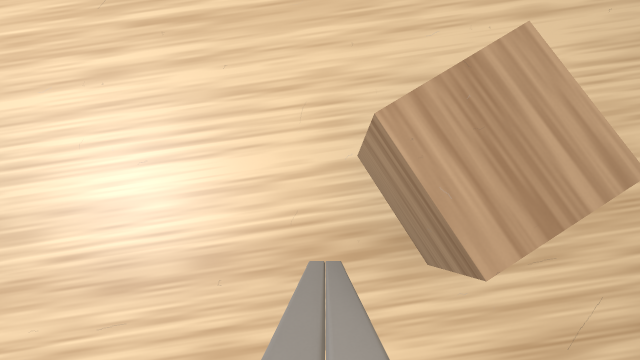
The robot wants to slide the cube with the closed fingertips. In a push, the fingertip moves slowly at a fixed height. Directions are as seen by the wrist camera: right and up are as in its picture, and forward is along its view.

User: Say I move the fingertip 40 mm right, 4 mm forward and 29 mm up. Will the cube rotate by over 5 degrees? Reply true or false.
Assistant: false
